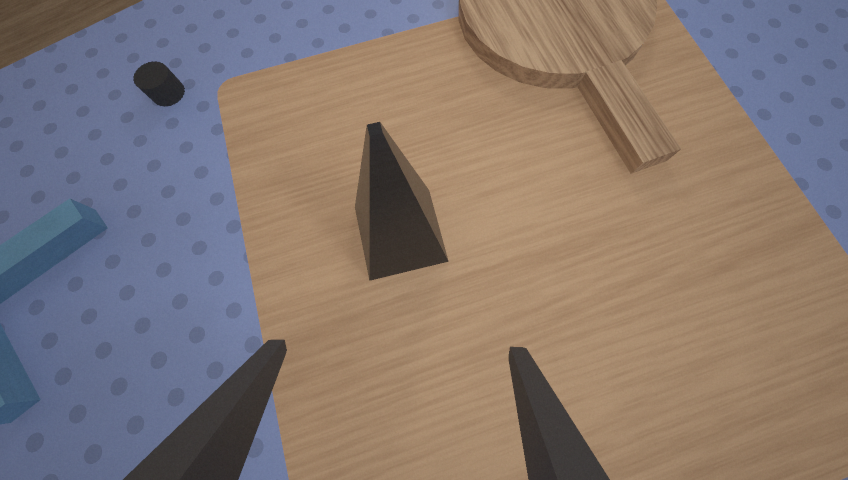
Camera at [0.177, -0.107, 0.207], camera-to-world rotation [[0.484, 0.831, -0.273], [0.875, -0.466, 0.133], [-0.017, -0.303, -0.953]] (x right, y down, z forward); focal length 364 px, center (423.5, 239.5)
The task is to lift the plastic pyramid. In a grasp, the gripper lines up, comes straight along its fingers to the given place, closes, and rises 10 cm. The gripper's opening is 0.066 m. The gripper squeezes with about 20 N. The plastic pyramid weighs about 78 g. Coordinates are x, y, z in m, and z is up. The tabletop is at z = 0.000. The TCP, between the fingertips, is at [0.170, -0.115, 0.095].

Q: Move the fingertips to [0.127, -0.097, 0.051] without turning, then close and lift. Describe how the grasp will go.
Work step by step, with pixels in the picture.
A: Open fingertips: [321, 240] and [468, 244]
Their height above the table: 0.051 m
Way in: clear.
Between the pads: nothing. They close 0.004 m short of it.
Answer: The fingers miss it, and close on air.

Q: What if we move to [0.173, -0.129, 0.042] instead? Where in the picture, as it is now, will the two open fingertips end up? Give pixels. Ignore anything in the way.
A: [305, 371] and [459, 376]

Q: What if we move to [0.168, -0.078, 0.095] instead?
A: [393, 279] and [607, 285]
